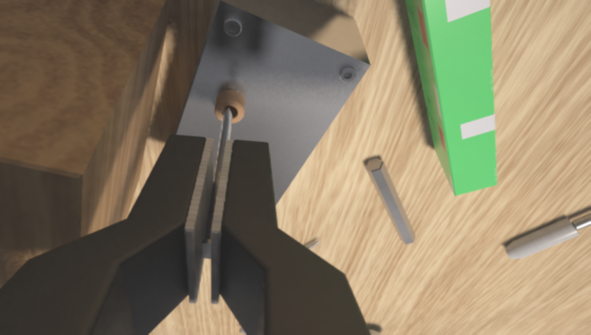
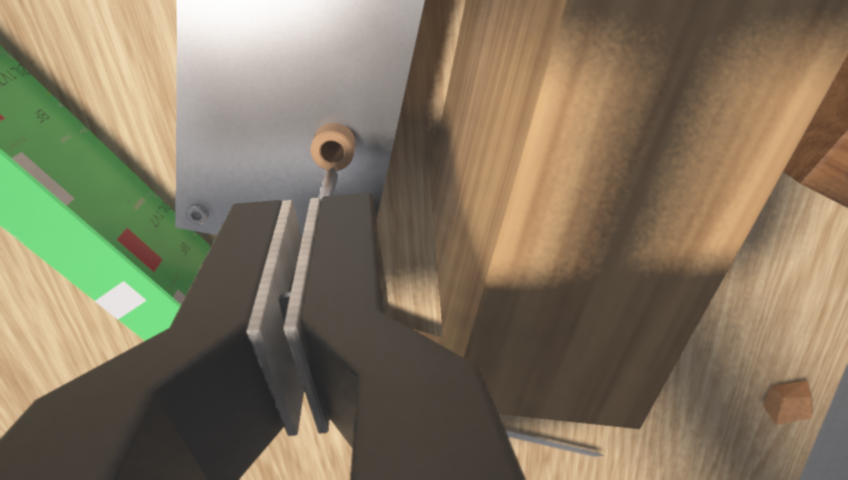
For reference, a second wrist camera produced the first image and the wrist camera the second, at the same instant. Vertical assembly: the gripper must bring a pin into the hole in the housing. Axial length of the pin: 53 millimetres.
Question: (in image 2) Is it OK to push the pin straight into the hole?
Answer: No. Shift the pin 1.3 mm left and 2.8 mm to the near side. Then slide it straight in.
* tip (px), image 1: (228, 107)
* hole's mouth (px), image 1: (229, 112)
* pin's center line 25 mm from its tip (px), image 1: (221, 162)
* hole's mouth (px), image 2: (332, 152)
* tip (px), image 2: (333, 167)
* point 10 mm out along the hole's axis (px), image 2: (326, 170)
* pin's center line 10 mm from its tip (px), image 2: (328, 186)
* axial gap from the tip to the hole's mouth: 1.6 mm
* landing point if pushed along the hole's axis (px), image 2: (334, 164)
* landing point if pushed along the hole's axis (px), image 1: (229, 104)
